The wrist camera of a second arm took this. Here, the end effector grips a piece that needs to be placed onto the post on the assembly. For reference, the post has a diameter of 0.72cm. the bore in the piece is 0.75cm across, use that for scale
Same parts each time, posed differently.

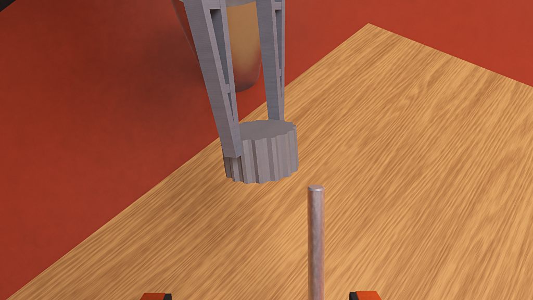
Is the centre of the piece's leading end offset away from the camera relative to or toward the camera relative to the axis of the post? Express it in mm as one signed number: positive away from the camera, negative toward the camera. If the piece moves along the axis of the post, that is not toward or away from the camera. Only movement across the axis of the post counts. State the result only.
11
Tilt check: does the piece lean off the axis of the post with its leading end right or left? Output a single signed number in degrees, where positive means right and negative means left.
3
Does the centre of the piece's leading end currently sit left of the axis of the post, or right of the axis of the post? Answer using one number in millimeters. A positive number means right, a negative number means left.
-23
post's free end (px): (316, 186)

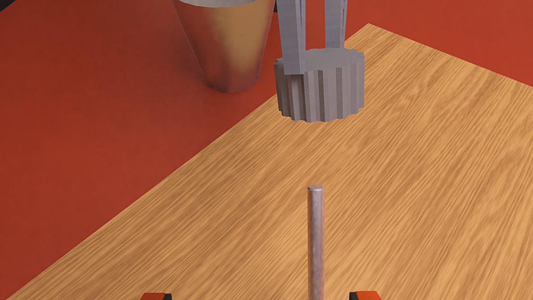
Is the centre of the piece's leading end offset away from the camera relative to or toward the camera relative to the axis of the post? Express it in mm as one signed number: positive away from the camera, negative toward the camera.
-1
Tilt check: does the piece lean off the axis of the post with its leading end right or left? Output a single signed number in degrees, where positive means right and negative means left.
3
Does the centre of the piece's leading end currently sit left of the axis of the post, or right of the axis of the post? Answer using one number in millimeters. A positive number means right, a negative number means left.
2
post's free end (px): (316, 186)

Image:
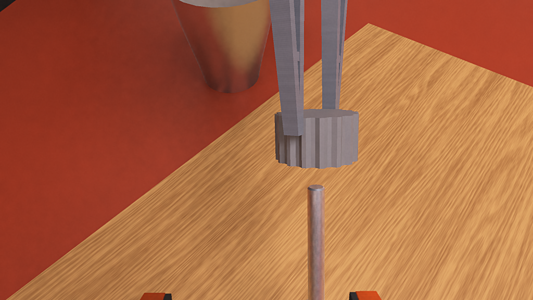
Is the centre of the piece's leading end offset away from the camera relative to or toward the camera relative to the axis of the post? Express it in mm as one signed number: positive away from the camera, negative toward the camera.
0
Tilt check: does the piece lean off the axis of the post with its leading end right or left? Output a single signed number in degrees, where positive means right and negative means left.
0
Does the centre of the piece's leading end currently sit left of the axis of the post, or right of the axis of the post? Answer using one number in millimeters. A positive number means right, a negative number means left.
0
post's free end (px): (316, 186)

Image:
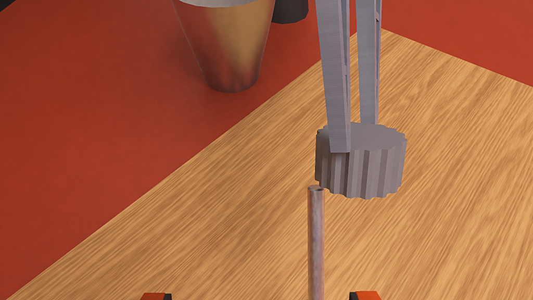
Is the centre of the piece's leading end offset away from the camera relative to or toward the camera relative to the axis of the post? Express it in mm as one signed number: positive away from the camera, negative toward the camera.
-3
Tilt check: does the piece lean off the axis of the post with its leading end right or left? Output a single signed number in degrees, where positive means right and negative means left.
-2
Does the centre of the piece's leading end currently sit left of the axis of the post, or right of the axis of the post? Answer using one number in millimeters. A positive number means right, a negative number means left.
16
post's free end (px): (316, 186)

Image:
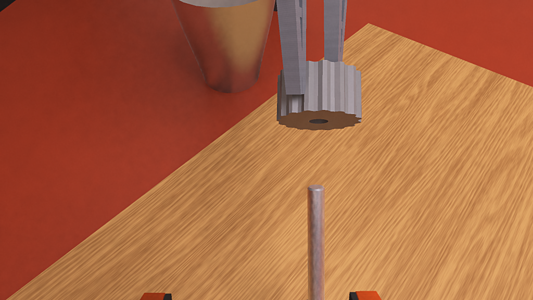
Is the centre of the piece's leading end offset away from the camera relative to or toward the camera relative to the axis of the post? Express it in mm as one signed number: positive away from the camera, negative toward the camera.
-1
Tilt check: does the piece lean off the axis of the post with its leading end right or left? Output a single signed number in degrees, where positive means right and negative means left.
0
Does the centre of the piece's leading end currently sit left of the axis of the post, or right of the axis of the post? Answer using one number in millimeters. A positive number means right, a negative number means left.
1
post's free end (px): (316, 186)

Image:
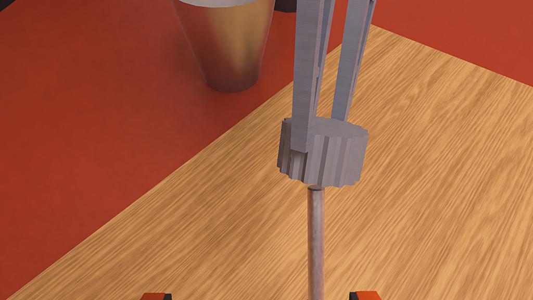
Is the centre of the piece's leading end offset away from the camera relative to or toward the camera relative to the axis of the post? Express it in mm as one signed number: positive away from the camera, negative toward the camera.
-4
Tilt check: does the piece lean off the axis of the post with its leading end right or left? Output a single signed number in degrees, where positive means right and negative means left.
-8
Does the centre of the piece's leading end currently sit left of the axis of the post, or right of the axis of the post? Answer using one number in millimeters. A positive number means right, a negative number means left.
1
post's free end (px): (316, 186)

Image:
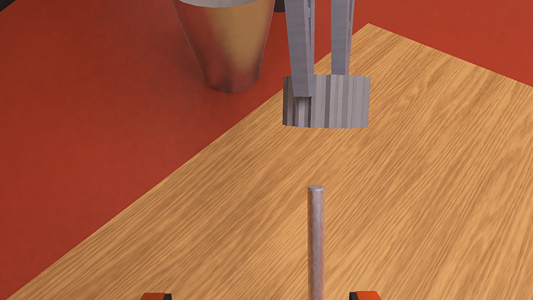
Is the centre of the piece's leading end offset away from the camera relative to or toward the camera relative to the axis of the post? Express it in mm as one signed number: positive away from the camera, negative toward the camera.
-1
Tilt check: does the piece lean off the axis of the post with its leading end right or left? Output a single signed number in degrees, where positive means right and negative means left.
-2
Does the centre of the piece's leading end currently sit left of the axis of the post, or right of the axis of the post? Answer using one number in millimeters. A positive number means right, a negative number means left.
3
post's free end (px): (316, 186)

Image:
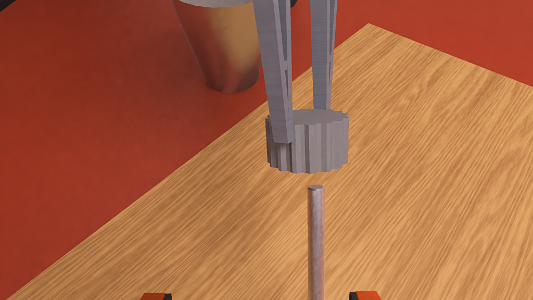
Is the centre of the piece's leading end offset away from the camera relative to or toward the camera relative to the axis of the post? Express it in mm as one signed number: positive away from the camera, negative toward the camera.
1
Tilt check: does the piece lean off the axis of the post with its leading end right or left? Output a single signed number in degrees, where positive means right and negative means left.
1
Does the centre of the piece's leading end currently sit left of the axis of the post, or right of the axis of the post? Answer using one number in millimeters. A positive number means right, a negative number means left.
-3
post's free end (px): (316, 186)
